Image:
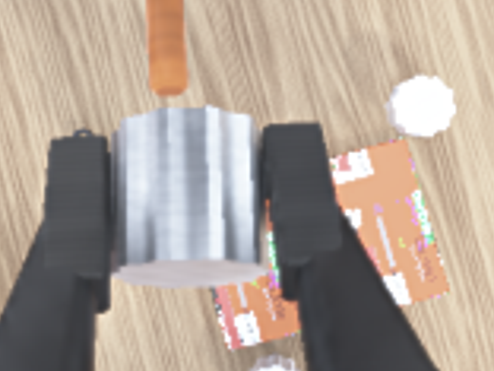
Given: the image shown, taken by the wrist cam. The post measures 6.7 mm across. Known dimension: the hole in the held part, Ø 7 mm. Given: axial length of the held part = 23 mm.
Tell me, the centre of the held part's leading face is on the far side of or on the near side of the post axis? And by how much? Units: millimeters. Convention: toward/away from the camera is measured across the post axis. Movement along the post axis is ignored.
5.2 mm to the near side

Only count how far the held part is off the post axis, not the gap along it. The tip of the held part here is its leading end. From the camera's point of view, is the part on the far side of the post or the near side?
The near side

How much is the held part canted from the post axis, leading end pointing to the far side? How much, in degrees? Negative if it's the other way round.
+1

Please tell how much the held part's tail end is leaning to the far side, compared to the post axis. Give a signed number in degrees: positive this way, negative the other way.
-1

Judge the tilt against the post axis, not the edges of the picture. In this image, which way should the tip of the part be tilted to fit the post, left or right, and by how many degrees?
Left, 2 degrees
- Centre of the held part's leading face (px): [186, 133]
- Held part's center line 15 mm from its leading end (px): [188, 224]
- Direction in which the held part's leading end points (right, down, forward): [-0.02, -0.94, 0.33]
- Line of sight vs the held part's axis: 70°
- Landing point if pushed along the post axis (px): [183, 79]
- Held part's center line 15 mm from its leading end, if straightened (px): [192, 224]
